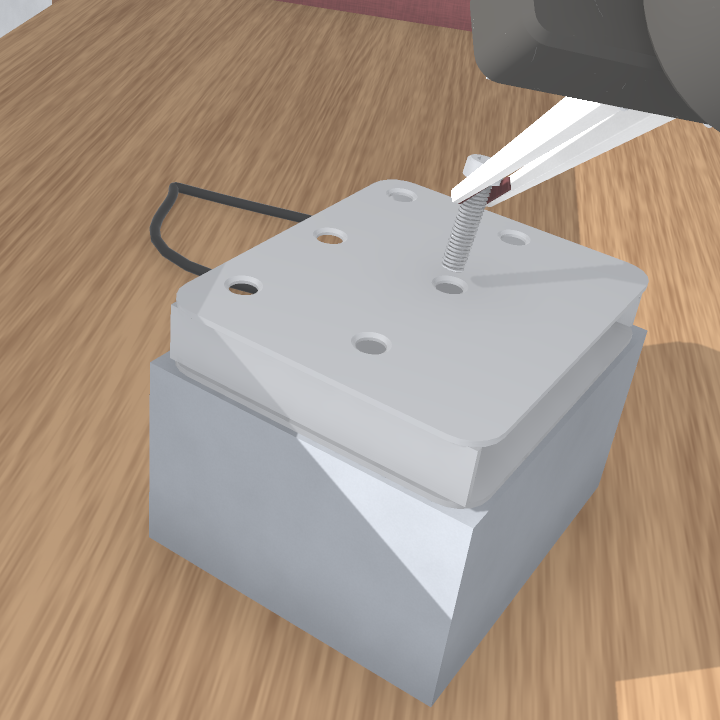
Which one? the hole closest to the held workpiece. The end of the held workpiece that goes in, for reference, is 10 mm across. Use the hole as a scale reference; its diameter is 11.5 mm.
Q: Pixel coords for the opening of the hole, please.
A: (450, 284)
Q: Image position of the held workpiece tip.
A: (452, 267)
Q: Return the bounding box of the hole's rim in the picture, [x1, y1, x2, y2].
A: [436, 277, 464, 291]
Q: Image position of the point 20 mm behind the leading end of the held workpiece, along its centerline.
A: (467, 221)
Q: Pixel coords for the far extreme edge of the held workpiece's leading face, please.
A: (452, 263)
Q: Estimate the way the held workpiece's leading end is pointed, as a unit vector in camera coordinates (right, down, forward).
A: [-0.26, 0.86, 0.43]
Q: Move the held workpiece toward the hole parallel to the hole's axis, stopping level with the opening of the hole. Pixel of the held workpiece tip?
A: (449, 283)
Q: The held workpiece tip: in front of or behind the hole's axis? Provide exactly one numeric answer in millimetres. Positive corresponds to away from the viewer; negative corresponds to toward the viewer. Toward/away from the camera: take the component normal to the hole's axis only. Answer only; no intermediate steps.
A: 0.7
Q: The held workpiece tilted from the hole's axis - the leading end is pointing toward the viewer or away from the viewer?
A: Toward
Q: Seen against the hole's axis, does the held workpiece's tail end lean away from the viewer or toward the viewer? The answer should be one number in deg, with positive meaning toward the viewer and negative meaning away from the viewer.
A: -8
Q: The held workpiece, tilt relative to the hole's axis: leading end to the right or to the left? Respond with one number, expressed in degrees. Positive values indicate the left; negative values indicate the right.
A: 7
